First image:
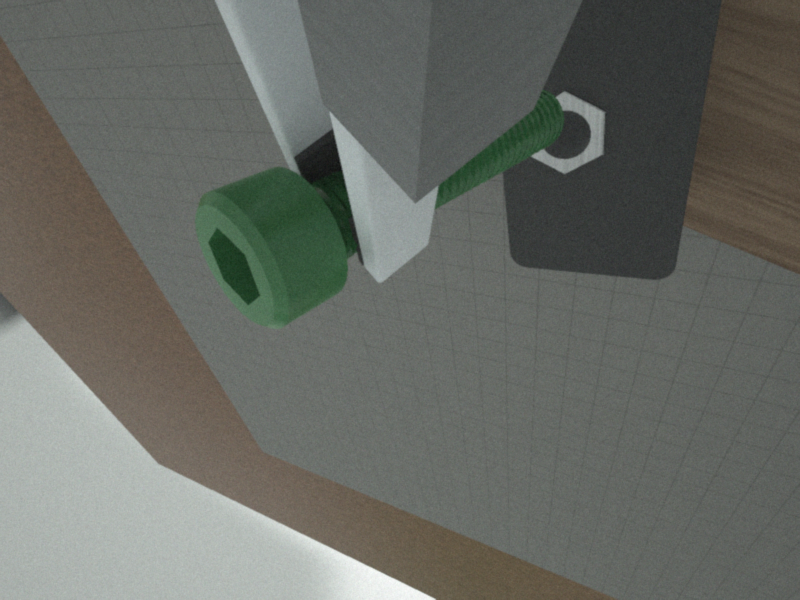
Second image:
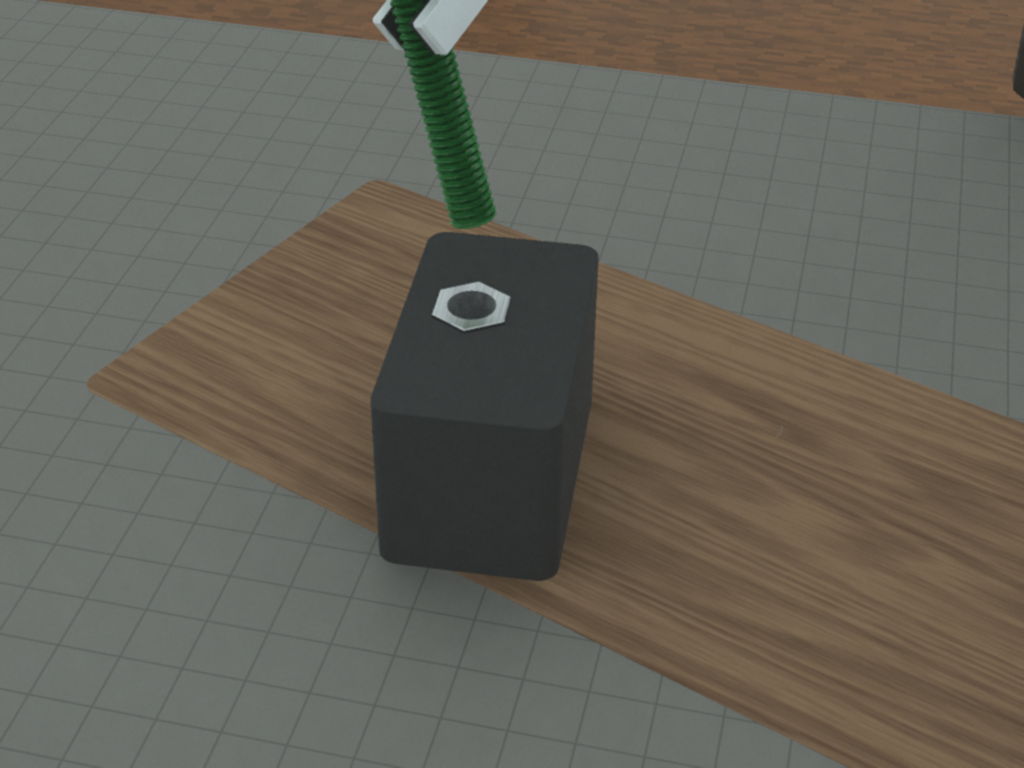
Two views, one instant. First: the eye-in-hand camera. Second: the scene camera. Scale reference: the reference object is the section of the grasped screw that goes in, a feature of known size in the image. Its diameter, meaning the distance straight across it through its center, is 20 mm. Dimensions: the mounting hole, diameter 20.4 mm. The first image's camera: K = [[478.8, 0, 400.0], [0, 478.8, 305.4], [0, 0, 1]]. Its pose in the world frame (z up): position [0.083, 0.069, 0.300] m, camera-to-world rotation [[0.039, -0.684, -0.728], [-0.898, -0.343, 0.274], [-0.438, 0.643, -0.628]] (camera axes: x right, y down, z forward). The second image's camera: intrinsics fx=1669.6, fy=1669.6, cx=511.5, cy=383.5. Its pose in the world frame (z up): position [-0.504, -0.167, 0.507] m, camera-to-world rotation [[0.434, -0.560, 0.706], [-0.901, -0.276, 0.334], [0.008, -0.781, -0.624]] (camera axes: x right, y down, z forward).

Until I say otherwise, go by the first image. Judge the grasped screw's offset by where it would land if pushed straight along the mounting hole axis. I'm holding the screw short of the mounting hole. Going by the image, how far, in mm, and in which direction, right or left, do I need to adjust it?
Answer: 11.5 mm, right
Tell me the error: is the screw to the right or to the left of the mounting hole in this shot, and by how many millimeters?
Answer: To the left, 11.5 millimeters
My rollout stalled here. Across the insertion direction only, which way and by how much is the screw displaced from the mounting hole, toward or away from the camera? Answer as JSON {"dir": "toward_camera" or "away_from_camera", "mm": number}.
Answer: {"dir": "toward_camera", "mm": 15.0}
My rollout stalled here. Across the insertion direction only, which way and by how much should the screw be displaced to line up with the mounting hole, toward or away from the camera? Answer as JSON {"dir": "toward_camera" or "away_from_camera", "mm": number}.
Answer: {"dir": "away_from_camera", "mm": 15.0}
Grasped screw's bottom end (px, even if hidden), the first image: [538, 118]
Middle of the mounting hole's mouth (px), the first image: [564, 135]
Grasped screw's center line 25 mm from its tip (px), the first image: [497, 138]
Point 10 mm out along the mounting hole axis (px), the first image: [558, 146]
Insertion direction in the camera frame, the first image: [0.44, -0.64, 0.63]
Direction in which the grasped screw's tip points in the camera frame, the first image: [0.68, -0.47, 0.56]
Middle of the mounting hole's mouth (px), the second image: [471, 305]
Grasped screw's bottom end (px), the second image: [474, 219]
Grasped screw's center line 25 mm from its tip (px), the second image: [458, 163]
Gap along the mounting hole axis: 29.4 mm
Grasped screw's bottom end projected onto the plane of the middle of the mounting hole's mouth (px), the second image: [474, 278]
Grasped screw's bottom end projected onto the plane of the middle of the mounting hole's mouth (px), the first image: [558, 88]
